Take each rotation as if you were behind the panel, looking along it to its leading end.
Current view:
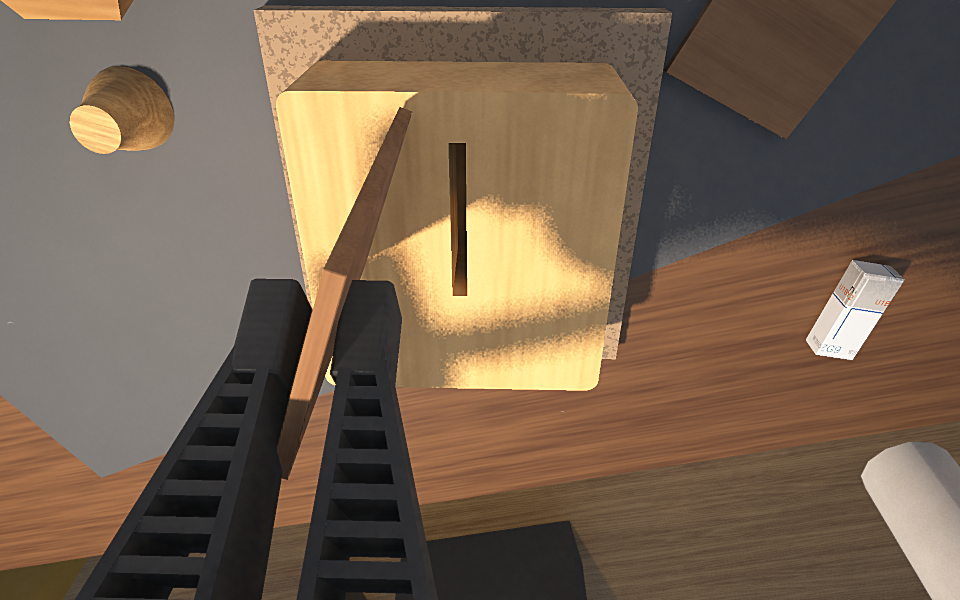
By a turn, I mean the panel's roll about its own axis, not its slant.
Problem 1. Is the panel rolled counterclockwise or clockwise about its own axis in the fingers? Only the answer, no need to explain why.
clockwise
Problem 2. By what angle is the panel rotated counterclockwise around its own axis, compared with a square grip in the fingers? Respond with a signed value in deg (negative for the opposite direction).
-20.2
